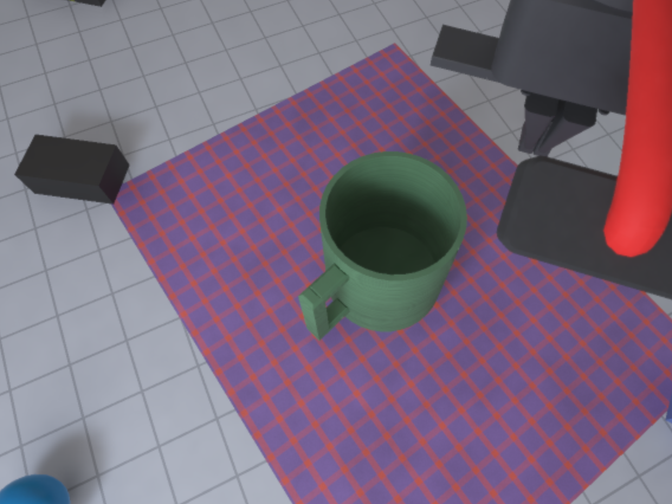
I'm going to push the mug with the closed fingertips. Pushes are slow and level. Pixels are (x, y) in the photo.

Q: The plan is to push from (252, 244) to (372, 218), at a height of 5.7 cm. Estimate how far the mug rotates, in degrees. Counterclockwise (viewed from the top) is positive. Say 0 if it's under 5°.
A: -34
